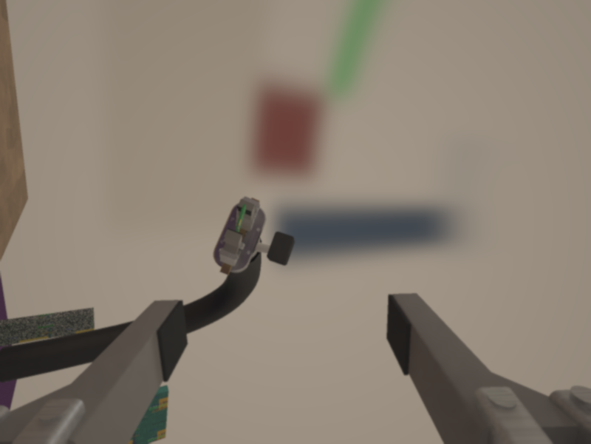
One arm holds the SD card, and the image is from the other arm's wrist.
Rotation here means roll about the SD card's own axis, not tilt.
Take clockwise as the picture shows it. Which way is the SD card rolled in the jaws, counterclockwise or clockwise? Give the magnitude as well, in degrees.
counterclockwise, 5 degrees
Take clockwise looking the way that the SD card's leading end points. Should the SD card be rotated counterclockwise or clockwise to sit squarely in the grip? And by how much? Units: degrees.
counterclockwise, 5 degrees
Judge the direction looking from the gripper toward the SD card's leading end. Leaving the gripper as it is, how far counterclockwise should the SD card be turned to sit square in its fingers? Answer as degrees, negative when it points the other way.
5
